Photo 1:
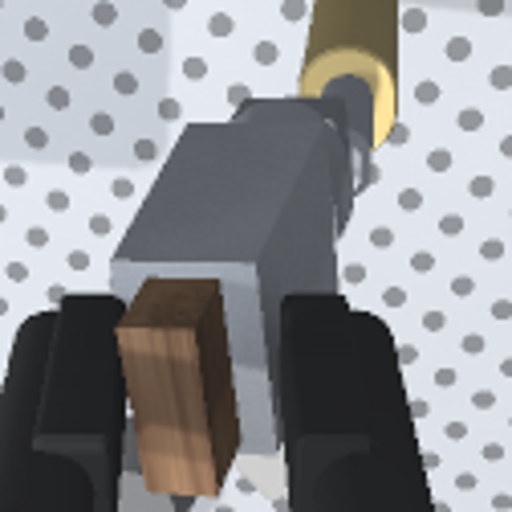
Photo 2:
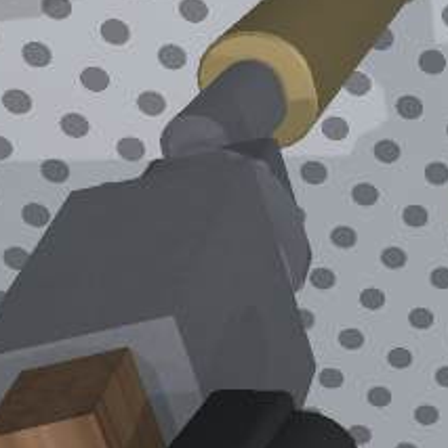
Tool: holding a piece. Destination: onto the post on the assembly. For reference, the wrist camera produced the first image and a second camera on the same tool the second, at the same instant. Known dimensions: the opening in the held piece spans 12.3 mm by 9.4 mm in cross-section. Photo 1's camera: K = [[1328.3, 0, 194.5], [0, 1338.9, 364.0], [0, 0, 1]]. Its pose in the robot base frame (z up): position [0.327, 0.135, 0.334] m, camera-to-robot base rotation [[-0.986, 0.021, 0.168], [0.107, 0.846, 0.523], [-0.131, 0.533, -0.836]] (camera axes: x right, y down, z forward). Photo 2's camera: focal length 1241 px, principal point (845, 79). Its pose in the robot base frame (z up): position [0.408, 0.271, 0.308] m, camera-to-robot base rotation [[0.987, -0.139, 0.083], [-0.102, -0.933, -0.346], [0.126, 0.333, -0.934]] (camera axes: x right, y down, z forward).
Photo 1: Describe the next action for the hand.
Swing the piece's back end 8 degrees right and 2 degrees to the near side, pivoting on its leading end. Shift the piece 0.0064 m right and 0.0040 m to the far side. Then slide it straight on.

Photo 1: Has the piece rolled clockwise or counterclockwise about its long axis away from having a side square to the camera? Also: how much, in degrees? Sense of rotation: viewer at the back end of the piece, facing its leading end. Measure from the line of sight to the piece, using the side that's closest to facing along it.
Counterclockwise, 30 degrees

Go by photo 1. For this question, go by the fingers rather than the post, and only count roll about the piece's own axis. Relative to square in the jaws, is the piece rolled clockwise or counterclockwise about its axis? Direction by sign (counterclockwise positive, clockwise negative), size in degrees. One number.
+7

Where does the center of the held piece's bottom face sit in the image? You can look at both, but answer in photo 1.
(298, 156)

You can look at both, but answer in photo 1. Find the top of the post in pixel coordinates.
(341, 168)

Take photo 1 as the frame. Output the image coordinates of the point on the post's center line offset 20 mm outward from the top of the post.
(335, 230)

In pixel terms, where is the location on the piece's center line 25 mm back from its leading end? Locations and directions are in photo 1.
(256, 239)

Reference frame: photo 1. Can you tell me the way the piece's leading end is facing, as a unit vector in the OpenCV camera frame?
[0.27, -0.54, 0.80]

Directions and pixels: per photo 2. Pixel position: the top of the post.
(194, 160)

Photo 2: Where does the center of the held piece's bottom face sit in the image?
(233, 211)

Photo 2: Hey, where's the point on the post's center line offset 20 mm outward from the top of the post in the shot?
(129, 230)

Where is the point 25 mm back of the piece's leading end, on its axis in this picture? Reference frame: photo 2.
(189, 305)

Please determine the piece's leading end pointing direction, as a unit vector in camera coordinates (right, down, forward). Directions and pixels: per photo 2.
[-0.27, -0.30, 0.92]

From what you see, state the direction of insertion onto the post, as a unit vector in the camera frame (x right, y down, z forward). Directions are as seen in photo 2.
[-0.13, -0.33, 0.93]

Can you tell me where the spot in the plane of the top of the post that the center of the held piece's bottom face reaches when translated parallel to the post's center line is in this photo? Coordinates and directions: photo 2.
(250, 190)

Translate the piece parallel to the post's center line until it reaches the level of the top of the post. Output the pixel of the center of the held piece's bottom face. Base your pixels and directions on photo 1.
(301, 138)
